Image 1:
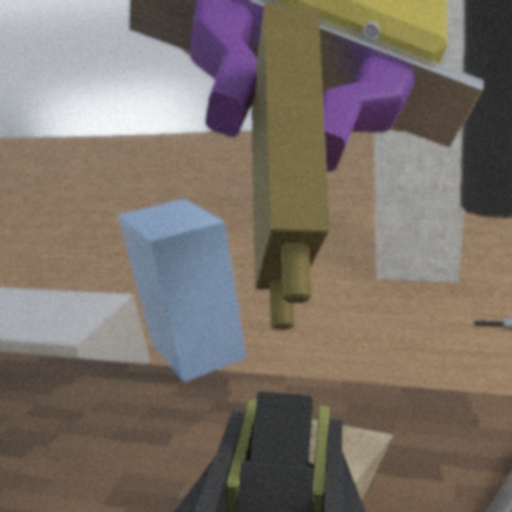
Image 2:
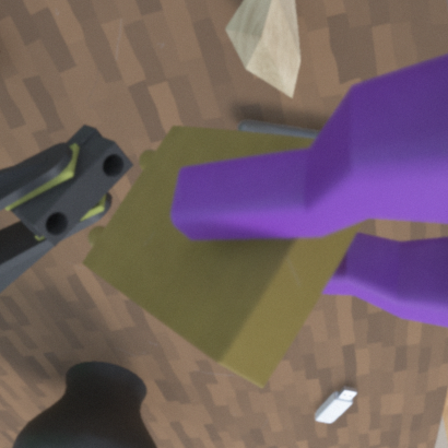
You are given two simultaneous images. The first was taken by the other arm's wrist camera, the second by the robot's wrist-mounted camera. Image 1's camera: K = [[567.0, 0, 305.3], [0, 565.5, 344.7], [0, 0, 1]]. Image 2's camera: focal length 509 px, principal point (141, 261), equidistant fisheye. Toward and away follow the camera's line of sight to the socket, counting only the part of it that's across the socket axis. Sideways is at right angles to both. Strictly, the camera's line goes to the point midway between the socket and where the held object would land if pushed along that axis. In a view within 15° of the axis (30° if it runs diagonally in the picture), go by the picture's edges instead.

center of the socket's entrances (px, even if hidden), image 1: (288, 400)
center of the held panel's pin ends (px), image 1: (289, 315)
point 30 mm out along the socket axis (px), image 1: (300, 274)
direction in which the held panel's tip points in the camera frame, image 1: [0.04, 0.98, -0.21]
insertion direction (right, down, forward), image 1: [-0.09, 0.98, -0.17]
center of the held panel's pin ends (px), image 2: (123, 198)
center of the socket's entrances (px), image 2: (85, 194)
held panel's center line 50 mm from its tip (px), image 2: (236, 240)
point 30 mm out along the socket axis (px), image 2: (133, 223)
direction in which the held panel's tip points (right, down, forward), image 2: [-0.46, -0.26, 0.85]
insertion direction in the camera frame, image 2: [-0.51, -0.36, 0.78]
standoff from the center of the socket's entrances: 20.8 mm
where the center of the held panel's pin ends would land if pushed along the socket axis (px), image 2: (90, 180)
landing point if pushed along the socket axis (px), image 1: (281, 400)
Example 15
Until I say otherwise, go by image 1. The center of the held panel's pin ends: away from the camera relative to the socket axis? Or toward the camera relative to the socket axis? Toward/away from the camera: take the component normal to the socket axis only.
away
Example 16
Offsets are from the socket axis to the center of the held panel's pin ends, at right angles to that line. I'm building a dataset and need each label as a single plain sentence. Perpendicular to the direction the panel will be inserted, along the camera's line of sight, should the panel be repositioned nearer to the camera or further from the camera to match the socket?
It should be repositioned nearer to the camera.
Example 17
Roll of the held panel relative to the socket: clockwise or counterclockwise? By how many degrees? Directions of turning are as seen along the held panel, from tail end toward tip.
counterclockwise, 11°
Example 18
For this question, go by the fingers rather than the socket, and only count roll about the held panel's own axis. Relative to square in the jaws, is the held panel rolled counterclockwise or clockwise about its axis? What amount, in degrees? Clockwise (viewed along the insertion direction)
clockwise, 1°
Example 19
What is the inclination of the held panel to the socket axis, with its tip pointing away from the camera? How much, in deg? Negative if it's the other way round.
-2
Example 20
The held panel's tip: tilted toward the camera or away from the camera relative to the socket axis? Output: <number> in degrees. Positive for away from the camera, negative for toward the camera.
-2
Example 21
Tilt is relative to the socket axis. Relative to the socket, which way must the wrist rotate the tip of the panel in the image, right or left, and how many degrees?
Left, 7 degrees
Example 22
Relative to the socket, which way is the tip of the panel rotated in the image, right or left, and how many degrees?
Right, 7 degrees
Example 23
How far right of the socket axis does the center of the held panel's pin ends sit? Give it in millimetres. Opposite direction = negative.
-1.8
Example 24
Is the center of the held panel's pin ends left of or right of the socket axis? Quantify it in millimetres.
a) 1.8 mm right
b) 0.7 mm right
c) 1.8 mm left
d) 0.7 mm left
c
